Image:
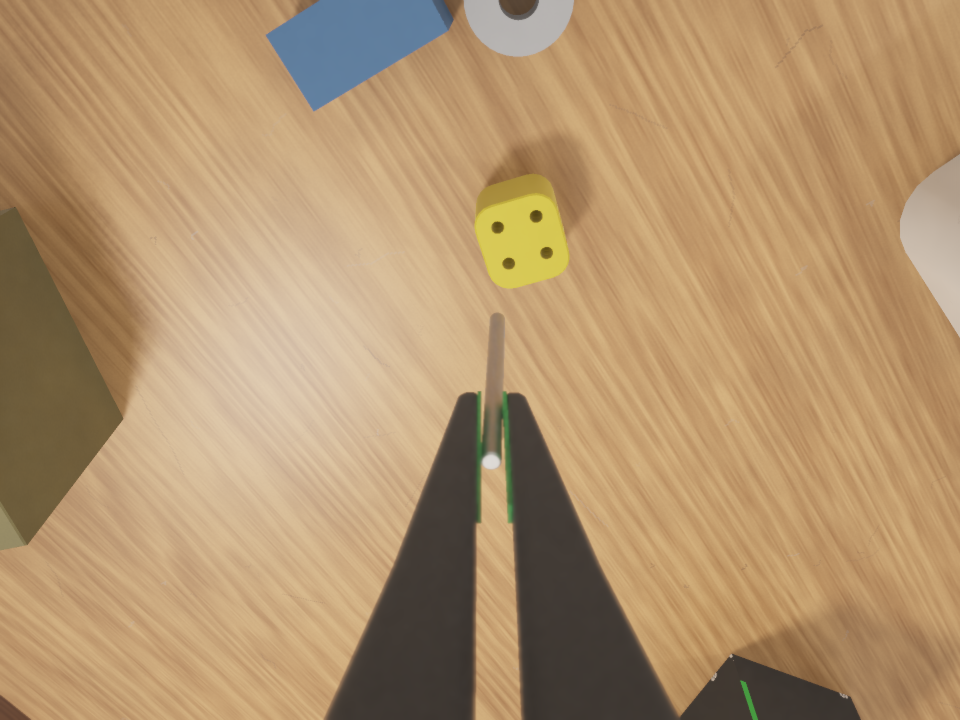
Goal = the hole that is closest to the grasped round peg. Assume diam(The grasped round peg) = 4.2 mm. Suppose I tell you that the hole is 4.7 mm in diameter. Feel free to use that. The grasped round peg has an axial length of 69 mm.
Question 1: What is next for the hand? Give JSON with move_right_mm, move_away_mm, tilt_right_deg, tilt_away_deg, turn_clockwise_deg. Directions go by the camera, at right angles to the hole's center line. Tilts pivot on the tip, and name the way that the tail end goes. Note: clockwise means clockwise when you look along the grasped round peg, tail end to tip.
{"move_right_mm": 0.1, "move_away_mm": 0.1, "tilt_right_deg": 1, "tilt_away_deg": 0, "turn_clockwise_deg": 0}
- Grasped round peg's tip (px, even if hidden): (497, 318)
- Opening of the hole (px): (497, 227)
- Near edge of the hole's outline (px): (497, 221)
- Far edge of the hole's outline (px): (497, 233)
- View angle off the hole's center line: 18.2 degrees
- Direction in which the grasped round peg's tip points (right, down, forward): [0.04, -0.46, 0.89]
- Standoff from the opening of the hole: 79 mm
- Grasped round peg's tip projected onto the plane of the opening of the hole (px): (497, 227)
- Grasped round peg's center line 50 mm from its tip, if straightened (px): (497, 412)
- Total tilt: 1.1 degrees
